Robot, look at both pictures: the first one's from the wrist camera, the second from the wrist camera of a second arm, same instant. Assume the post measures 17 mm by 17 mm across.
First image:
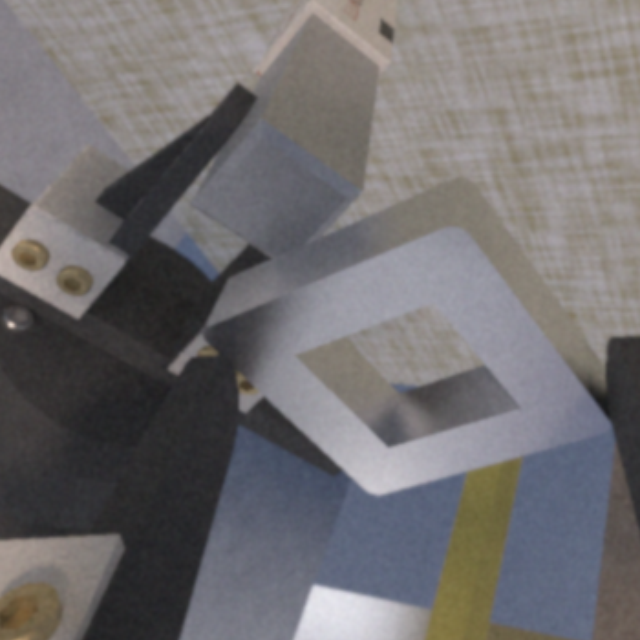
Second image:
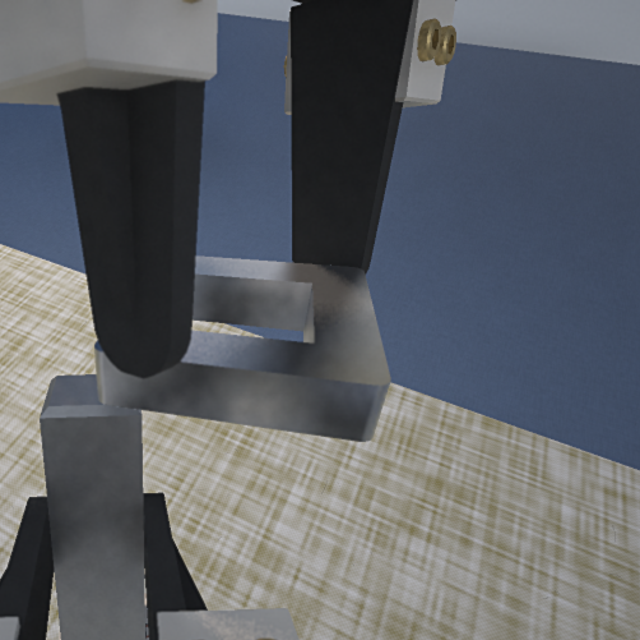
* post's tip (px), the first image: (274, 203)
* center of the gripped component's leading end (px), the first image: (419, 327)
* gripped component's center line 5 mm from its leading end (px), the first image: (414, 354)
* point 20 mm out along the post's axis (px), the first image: (244, 289)
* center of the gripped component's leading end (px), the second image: (239, 353)
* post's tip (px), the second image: (92, 388)
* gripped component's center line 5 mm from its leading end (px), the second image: (241, 328)
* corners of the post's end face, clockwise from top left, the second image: (57, 375), (130, 373), (132, 403), (48, 406)
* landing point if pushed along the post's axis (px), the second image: (237, 384)
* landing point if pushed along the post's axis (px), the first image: (418, 302)
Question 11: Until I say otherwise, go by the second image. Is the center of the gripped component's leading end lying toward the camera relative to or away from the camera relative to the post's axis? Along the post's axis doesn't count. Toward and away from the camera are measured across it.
away
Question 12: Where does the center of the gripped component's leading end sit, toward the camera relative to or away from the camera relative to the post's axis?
away
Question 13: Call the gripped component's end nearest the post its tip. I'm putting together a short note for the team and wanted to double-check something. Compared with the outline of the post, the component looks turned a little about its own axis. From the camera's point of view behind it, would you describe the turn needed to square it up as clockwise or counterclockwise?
Counterclockwise
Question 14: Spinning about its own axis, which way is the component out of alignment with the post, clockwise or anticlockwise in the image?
It's out clockwise.
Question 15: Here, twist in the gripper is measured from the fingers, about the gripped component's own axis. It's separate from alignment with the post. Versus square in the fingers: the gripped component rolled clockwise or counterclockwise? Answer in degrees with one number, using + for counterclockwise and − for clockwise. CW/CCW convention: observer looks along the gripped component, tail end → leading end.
+30
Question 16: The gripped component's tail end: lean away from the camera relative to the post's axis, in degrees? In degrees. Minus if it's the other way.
-12
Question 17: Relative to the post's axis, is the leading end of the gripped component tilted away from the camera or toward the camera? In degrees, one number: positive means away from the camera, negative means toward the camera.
+12
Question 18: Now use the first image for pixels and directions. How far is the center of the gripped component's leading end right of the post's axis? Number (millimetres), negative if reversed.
+22
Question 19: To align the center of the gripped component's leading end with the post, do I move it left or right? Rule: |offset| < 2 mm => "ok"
left
